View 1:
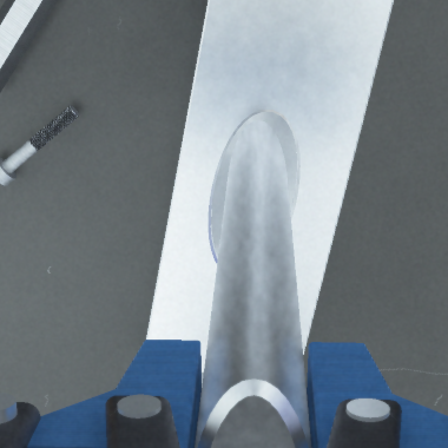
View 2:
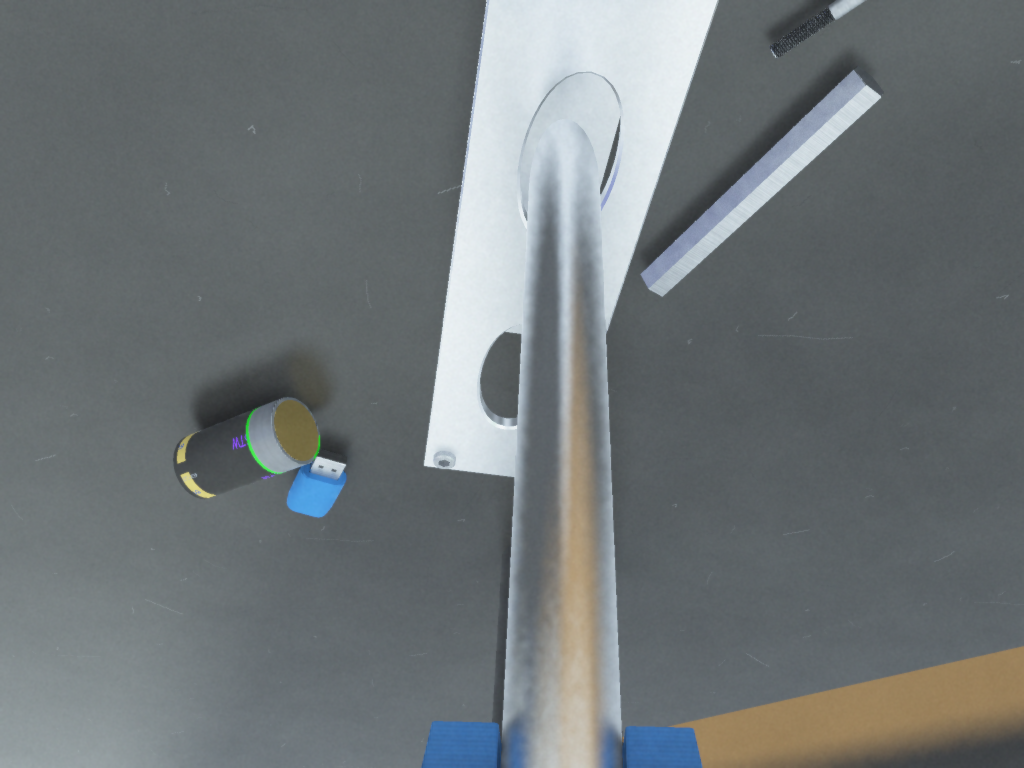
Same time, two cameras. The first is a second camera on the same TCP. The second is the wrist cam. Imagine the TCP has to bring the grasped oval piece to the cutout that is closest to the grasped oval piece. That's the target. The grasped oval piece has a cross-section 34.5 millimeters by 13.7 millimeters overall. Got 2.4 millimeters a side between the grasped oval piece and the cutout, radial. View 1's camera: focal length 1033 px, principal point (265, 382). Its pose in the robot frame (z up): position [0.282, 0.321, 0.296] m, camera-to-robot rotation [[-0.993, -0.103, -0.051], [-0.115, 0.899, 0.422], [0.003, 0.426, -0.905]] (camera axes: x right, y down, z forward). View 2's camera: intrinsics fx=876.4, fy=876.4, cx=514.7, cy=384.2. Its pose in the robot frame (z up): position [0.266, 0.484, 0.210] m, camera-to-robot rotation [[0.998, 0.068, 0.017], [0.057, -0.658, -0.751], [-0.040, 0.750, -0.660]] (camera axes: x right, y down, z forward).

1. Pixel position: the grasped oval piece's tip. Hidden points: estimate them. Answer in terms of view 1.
(257, 197)

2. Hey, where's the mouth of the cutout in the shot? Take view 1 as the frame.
(253, 197)

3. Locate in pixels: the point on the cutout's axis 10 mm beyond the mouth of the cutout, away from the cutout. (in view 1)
(253, 209)

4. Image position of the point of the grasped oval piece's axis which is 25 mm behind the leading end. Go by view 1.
(256, 229)

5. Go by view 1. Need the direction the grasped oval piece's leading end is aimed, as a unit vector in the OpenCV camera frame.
[0.00, -0.43, 0.90]

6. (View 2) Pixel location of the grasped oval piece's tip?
(564, 194)

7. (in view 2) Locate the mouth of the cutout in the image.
(568, 165)

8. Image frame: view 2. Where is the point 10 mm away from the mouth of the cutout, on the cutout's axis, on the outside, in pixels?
(568, 196)

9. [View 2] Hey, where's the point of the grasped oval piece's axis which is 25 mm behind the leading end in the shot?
(563, 280)

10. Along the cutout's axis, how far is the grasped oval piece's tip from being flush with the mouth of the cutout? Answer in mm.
6.7 mm

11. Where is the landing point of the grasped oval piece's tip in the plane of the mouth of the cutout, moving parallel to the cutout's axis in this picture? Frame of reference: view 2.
(564, 173)

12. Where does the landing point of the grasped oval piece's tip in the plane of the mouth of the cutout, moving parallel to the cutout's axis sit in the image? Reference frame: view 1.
(257, 189)

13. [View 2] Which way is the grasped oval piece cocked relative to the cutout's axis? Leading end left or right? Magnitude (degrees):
0.0°

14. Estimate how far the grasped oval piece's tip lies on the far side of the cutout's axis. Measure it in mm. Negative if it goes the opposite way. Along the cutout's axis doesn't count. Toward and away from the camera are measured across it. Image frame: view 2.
1.9

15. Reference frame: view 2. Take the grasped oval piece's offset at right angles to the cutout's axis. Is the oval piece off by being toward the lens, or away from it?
Away from the lens, 1.9 mm.

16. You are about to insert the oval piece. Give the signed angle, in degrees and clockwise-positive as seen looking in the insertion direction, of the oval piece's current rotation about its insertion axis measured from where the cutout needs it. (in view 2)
-11.2°

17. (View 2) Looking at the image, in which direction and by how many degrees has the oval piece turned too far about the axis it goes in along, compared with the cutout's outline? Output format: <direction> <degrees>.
counterclockwise 11.2
